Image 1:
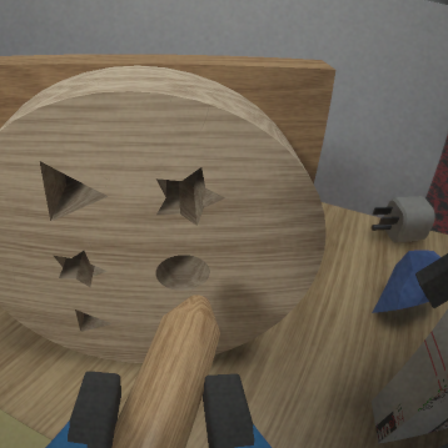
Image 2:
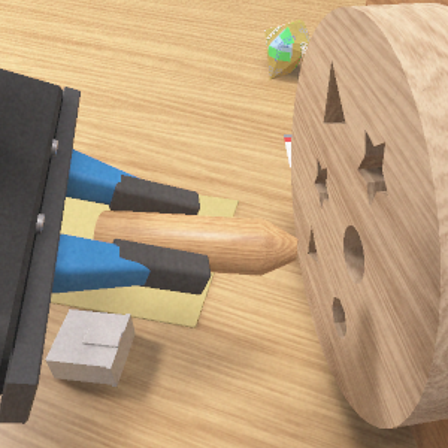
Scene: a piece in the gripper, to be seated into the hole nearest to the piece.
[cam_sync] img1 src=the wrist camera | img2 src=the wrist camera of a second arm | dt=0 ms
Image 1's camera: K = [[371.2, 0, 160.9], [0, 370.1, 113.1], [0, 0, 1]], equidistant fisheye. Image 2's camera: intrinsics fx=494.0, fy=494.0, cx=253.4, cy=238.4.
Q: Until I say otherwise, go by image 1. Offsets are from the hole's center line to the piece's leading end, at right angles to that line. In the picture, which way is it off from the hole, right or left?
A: right

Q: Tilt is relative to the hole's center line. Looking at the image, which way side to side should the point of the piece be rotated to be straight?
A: Left

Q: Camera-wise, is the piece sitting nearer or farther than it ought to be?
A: nearer

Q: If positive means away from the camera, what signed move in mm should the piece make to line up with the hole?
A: +9.6 mm

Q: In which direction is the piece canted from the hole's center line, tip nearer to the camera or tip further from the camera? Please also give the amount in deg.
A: 1.1° nearer
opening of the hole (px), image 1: [182, 273]
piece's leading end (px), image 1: [199, 301]
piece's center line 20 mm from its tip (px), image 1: [181, 353]
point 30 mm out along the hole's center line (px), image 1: [184, 339]
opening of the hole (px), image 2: [353, 254]
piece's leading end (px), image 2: [297, 249]
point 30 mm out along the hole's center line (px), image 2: [267, 265]
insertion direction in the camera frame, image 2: [0.98, -0.11, 0.14]
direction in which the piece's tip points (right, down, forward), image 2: [0.99, 0.06, -0.10]
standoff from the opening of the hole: 21.6 mm
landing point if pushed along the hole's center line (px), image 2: [362, 242]
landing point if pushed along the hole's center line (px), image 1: [195, 255]

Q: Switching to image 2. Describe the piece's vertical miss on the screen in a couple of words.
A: Too far up

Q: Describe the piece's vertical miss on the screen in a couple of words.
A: Too far up
